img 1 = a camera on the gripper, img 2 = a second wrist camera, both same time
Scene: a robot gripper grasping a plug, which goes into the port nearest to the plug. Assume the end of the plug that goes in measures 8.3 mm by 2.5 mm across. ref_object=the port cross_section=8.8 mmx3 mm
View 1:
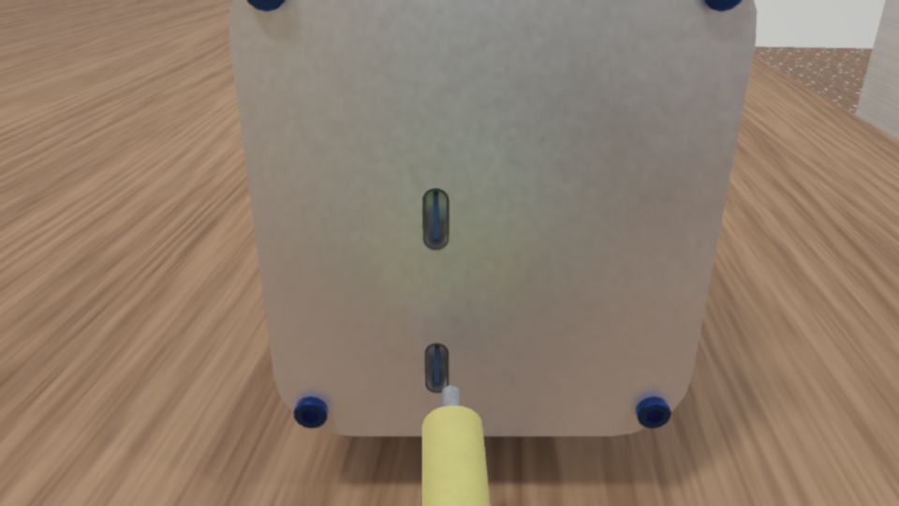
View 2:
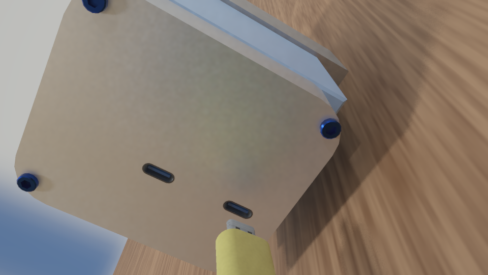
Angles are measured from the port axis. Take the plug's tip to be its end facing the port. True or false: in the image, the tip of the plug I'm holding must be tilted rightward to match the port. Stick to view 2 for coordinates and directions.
True
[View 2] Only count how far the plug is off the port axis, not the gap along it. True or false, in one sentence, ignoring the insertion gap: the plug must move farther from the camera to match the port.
True, it must move farther from the camera.
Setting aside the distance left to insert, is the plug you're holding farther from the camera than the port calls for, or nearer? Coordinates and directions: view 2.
Nearer
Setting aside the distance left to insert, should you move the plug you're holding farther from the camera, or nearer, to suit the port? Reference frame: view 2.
Farther
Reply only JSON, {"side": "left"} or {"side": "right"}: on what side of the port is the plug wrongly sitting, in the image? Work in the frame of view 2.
{"side": "right"}
